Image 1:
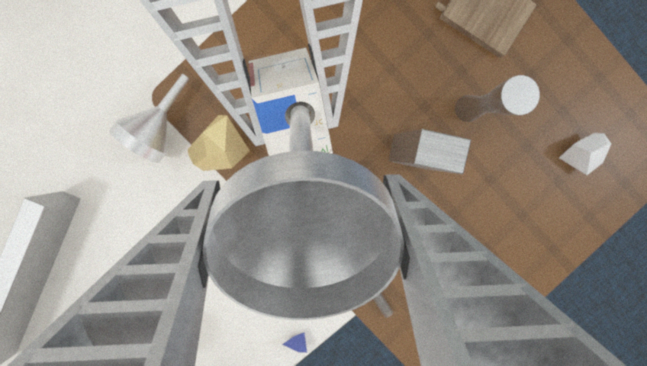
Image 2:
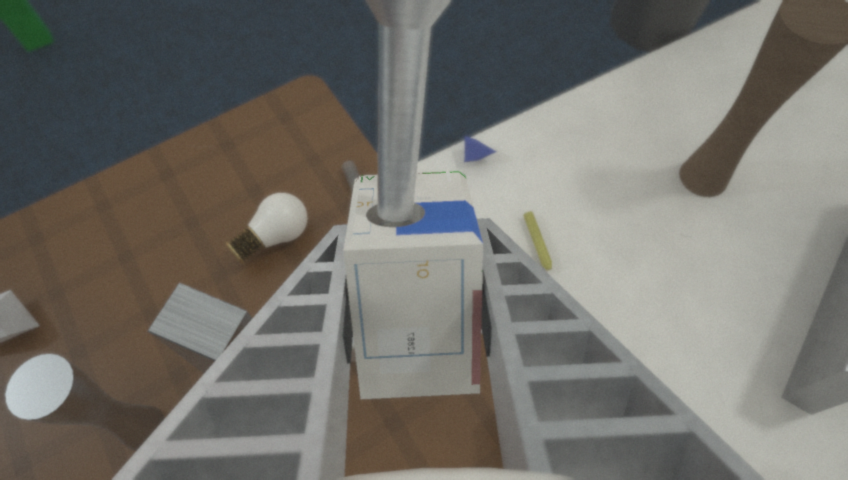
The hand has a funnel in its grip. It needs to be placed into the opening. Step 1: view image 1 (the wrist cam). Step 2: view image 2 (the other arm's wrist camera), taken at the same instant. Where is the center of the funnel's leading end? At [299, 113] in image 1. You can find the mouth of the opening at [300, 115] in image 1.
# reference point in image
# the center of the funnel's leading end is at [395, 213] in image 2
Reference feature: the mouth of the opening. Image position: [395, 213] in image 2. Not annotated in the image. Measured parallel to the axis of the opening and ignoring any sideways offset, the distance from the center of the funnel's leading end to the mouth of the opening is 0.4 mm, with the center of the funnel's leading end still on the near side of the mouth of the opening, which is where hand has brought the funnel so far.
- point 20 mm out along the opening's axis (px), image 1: [307, 144]
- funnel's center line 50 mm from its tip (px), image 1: [302, 202]
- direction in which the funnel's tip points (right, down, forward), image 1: [-0.05, -0.60, 0.80]
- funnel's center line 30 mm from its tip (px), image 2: [403, 44]
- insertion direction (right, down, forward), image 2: [0.03, 0.87, 0.49]
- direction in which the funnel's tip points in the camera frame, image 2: [-0.07, 0.86, 0.51]
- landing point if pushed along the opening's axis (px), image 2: [395, 215]
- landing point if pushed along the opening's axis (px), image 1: [299, 113]
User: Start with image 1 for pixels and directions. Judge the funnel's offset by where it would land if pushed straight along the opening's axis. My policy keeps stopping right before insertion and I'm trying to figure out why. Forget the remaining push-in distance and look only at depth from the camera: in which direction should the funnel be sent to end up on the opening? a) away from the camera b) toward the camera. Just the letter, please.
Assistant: a
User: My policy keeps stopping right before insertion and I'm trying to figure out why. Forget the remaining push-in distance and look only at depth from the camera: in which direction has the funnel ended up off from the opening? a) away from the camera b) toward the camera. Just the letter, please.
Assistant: b
